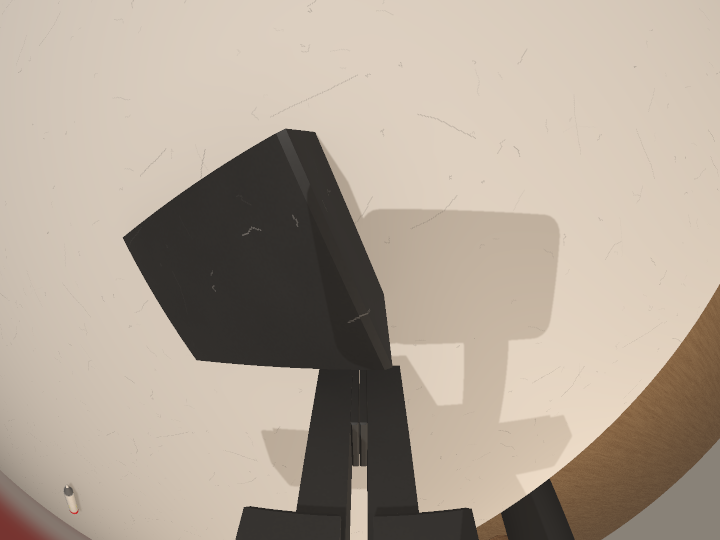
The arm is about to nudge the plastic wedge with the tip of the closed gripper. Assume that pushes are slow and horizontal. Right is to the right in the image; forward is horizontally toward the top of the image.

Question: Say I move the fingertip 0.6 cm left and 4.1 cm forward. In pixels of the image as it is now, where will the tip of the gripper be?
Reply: (340, 279)

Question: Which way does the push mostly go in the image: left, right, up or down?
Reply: up

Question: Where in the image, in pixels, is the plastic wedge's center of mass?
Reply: (259, 265)

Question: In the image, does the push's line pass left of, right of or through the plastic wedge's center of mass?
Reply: Right of it

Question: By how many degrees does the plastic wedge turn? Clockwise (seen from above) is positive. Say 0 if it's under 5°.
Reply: -25
